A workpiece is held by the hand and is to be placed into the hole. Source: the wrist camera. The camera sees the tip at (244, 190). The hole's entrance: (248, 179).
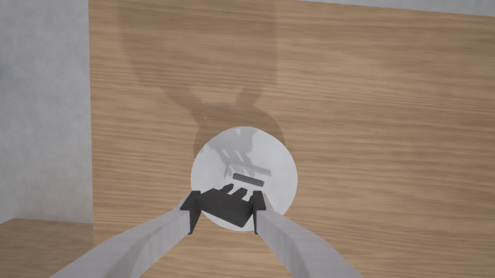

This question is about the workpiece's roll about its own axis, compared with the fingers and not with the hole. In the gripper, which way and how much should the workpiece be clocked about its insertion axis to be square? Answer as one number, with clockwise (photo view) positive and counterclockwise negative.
-16°

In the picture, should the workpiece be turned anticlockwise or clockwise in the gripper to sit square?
anticlockwise

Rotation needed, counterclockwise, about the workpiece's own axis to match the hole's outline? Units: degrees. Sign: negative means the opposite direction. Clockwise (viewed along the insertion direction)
-2

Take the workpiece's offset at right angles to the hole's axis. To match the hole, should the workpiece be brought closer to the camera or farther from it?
Closer

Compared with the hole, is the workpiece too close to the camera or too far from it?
Too far

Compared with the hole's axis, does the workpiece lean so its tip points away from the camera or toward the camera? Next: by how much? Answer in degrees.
10° away
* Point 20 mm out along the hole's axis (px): (249, 189)
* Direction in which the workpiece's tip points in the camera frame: [0.30, 0.04, 0.95]
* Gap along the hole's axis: 15 mm
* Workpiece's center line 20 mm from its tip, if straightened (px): (244, 202)
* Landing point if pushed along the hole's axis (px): (243, 183)
